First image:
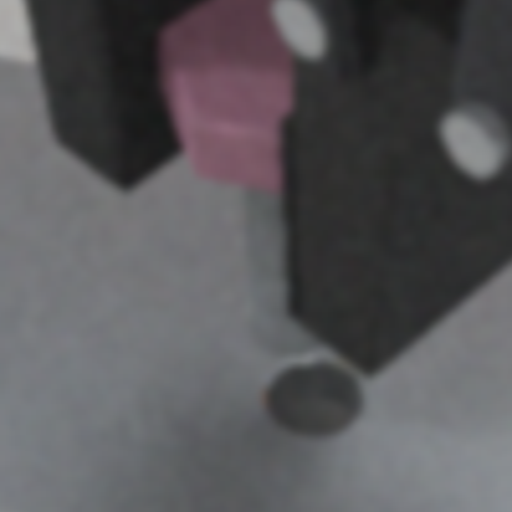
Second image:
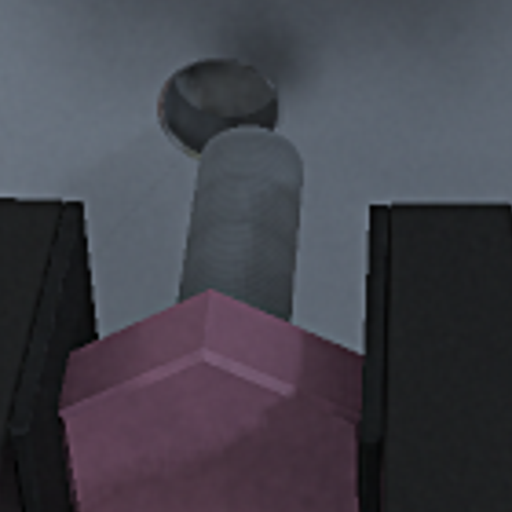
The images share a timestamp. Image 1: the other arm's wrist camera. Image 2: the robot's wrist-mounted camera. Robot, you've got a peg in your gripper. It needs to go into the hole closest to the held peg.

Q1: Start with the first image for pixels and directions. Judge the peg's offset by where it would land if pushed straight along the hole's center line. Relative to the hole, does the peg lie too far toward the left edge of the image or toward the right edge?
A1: It lies too far toward the left edge.

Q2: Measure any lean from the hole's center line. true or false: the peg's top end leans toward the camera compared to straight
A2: false

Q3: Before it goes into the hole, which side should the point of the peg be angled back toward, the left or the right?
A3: It should be angled back toward the right.

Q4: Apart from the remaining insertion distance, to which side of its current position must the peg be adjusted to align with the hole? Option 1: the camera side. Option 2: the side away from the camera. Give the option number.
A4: 1
